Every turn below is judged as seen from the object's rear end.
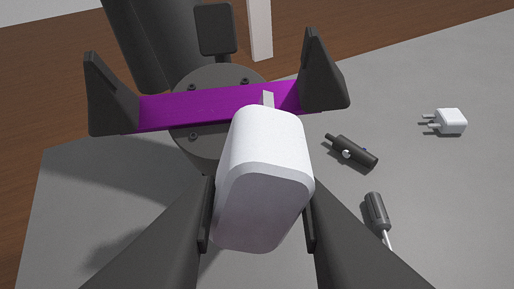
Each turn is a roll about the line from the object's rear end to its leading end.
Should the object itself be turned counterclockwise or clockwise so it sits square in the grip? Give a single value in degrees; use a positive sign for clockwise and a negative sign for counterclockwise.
-17
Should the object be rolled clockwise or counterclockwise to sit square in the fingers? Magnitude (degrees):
17 degrees counterclockwise
